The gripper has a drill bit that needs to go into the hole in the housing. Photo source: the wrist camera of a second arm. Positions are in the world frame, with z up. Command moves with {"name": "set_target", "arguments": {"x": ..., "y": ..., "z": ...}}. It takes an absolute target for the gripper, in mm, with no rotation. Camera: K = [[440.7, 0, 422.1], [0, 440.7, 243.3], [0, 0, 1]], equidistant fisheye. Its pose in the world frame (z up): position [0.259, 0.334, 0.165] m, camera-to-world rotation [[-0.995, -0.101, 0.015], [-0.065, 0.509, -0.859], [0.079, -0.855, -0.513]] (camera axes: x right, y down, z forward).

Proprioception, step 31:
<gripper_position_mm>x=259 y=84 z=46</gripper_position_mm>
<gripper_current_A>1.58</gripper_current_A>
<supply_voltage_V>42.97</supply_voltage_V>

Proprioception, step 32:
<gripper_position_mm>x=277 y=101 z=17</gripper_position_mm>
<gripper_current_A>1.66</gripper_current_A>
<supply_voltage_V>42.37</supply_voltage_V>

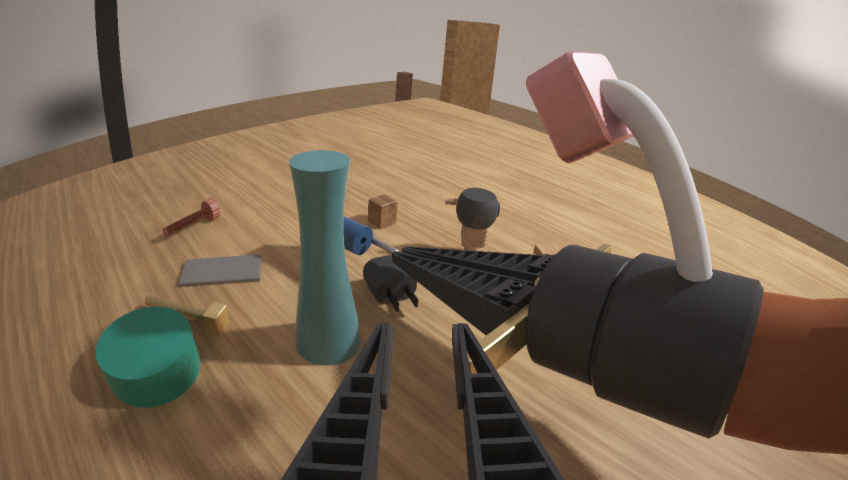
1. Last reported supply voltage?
42.37 V

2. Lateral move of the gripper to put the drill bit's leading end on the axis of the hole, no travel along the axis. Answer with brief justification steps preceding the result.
Now at x=277 y=101 z=17
Move by x=3 y=4 z=0
x: 277 + 3 = 280
y: 101 + 4 = 105
z: 17 + 0 = 17
Answer: {"name": "set_target", "arguments": {"x": 280, "y": 105, "z": 17}}

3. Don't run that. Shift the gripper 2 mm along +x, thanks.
{"name": "set_target", "arguments": {"x": 279, "y": 101, "z": 17}}
